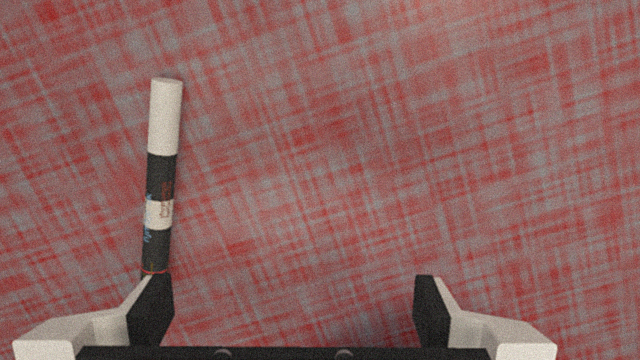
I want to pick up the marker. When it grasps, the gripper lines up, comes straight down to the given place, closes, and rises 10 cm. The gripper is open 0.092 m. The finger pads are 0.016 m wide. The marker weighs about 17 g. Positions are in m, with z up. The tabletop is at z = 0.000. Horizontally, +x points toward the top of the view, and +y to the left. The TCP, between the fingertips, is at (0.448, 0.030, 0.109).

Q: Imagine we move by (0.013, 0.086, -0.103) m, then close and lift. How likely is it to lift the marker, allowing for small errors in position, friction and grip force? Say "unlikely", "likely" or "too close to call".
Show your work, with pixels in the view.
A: Open fingertips: (77, 176) and (234, 177)
Their height above the table: 0.006 m
Way in: clear.
The fingers overlap it by 0.010 m from their tips.
Width at the pads: 0.018 m
Once gripped, the pads press on it head-on.
Weight: about 17 g
Center of mass: (159, 198), 0.013 m horizontally from the middle of where it's gripped
The pads can hold that.
Answer: likely

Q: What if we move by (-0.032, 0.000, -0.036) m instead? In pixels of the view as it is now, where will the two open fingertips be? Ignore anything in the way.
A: (202, 310) and (394, 311)

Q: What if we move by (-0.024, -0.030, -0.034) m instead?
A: (264, 298) and (460, 299)

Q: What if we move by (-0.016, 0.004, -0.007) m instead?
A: (172, 317) and (398, 319)

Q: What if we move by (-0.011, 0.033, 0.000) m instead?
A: (92, 319) and (327, 320)

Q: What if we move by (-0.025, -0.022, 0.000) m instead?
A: (235, 347) and (465, 349)

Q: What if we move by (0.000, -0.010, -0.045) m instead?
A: (222, 242) and (416, 243)

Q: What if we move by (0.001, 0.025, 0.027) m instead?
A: (72, 336) and (352, 338)
